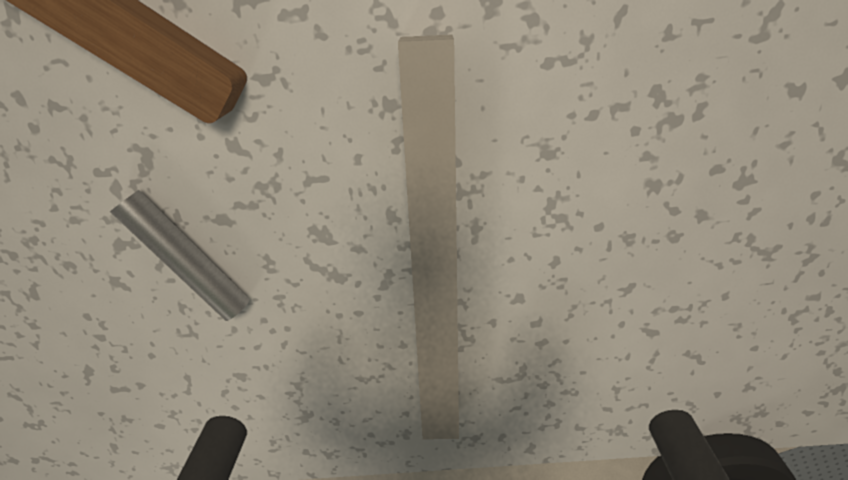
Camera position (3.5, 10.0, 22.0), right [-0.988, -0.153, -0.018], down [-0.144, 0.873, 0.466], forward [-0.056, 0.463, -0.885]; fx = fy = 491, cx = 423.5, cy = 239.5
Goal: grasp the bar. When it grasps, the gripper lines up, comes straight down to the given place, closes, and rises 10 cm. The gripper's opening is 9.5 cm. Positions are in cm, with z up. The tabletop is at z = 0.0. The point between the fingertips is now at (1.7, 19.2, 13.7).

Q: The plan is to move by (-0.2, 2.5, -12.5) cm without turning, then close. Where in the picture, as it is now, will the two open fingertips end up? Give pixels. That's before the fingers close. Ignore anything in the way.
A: (337, 259) and (532, 254)

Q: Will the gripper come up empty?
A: No.

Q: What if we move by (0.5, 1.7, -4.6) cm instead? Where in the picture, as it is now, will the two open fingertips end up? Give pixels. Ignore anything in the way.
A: (278, 351) and (561, 346)

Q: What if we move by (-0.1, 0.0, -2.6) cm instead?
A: (279, 356) and (614, 350)

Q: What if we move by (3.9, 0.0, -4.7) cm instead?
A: (172, 296) and (470, 290)

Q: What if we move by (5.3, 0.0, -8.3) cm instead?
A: (180, 238) and (427, 231)

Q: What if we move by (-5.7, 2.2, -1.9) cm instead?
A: (459, 451) and (780, 448)

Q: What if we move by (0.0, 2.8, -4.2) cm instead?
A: (289, 387) and (569, 383)
